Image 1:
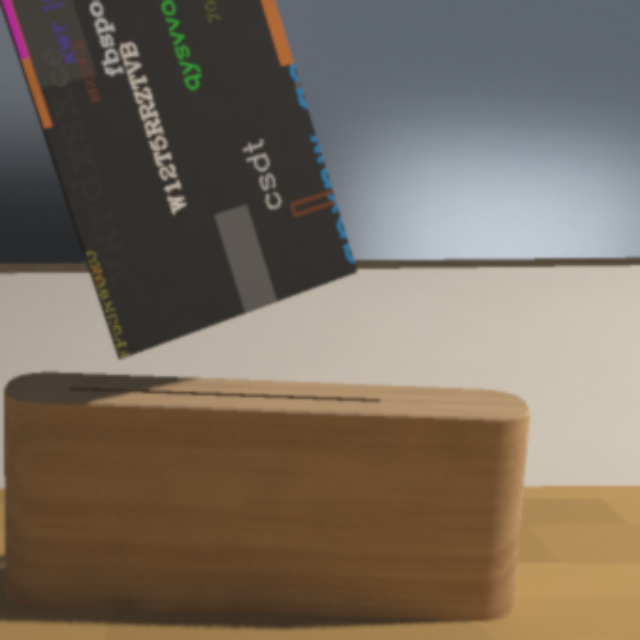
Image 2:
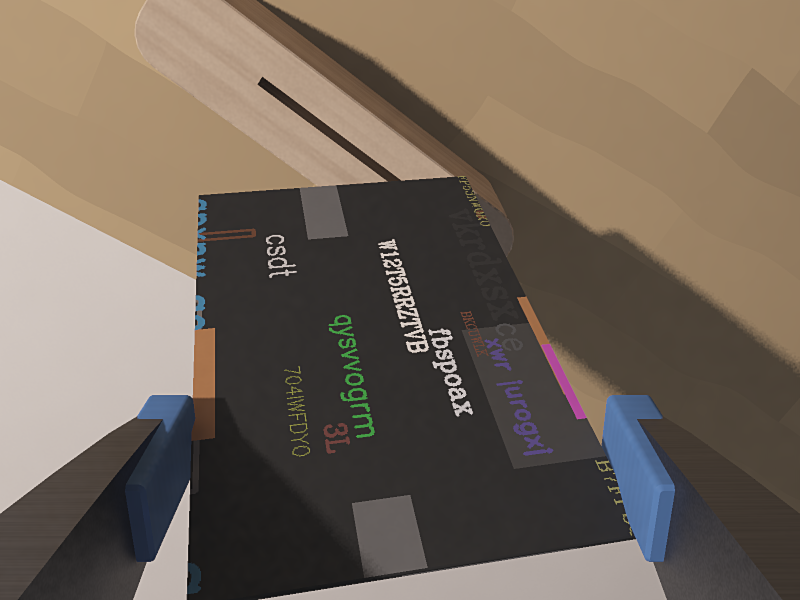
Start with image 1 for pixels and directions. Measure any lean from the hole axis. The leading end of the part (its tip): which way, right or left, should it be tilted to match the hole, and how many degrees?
Left, 19.6°

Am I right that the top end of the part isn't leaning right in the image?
Yes

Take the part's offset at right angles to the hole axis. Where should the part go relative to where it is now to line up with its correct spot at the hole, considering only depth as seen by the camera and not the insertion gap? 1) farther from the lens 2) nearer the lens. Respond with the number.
2

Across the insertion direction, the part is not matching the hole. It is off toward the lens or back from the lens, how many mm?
Back from the lens, 5.6 mm.

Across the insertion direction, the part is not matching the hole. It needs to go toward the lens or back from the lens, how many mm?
Toward the lens, 5.6 mm.

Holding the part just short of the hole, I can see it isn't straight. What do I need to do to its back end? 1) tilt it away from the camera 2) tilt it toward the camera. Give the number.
2

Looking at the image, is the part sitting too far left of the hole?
No
